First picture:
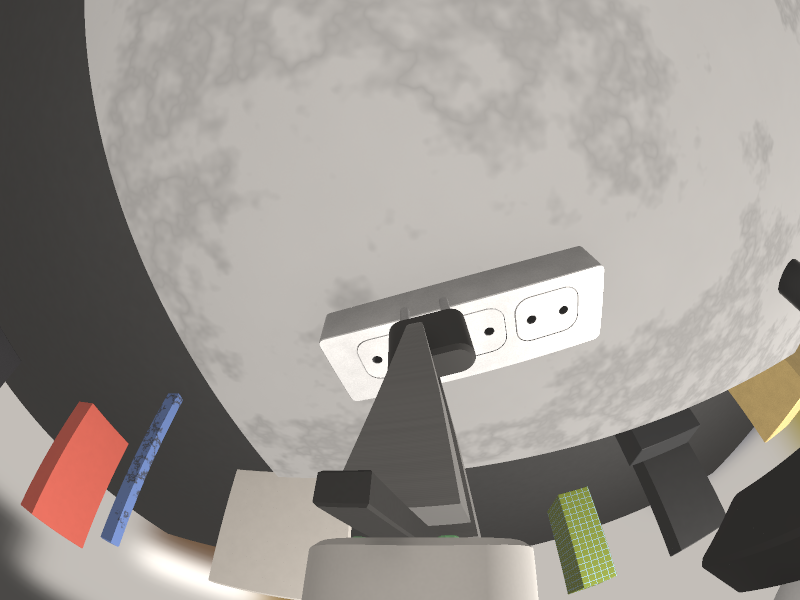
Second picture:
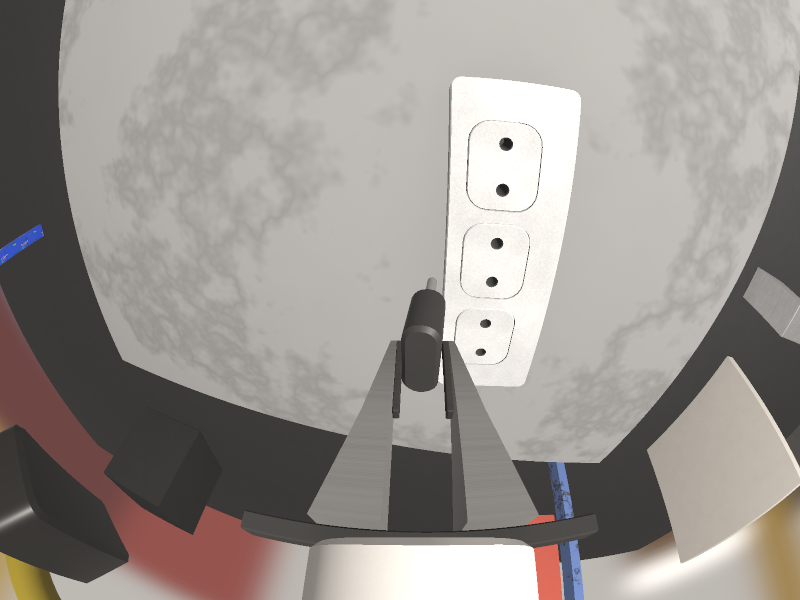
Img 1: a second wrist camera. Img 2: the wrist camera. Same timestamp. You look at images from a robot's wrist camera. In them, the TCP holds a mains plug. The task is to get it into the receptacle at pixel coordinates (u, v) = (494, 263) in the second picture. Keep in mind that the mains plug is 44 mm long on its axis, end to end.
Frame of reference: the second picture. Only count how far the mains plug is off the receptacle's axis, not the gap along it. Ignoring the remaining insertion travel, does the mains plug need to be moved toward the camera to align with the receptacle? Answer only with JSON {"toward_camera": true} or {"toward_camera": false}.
{"toward_camera": true}

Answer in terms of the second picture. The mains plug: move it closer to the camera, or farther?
Closer

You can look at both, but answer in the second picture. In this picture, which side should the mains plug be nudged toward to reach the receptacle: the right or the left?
It should be nudged toward the right.

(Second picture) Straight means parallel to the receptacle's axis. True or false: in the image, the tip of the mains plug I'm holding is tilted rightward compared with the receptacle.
True

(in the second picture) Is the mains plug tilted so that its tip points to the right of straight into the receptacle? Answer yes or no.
yes

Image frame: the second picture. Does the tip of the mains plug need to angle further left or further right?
Further left
